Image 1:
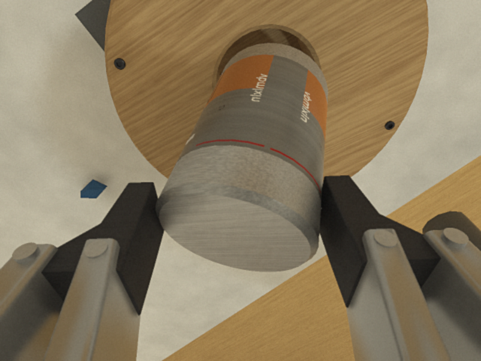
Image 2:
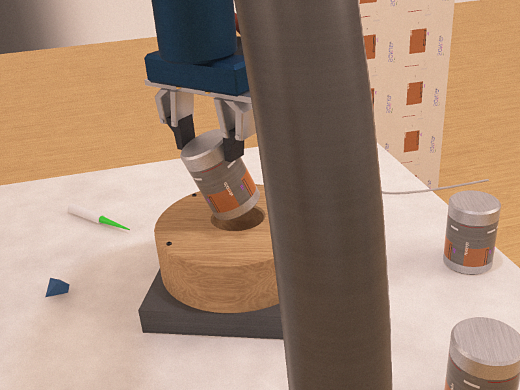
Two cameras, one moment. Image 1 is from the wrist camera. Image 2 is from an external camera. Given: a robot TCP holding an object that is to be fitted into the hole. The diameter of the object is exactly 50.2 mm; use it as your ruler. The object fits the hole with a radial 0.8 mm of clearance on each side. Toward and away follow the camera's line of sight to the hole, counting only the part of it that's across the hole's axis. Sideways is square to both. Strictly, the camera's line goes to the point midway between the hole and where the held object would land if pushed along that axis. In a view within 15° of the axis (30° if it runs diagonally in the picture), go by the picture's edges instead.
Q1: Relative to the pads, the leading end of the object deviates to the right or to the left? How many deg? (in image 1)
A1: 15° right

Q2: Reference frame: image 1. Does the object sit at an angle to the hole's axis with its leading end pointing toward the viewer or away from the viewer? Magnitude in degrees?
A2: 9° toward

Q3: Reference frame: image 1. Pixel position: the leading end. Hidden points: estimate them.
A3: (272, 95)

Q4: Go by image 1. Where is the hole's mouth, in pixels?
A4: (266, 86)

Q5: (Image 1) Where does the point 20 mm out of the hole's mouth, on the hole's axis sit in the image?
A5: (271, 100)

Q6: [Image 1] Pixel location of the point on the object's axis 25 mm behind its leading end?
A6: (262, 130)

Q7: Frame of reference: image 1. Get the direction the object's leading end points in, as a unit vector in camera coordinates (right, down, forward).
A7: [0.23, -0.77, 0.60]

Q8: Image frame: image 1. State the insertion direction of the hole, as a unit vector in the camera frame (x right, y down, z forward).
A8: [-0.02, -0.60, 0.80]

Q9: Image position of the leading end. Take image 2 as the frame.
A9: (237, 205)

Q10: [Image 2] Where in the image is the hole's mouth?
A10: (238, 216)

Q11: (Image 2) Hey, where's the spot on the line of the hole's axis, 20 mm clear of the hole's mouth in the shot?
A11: (236, 199)

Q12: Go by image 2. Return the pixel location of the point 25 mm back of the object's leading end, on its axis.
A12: (226, 185)

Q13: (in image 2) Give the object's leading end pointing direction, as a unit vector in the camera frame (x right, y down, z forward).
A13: [0.42, 0.78, 0.47]

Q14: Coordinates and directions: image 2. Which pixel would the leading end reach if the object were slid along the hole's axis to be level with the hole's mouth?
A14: (239, 217)

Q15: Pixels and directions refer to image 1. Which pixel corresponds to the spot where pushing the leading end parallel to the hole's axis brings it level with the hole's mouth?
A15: (268, 86)
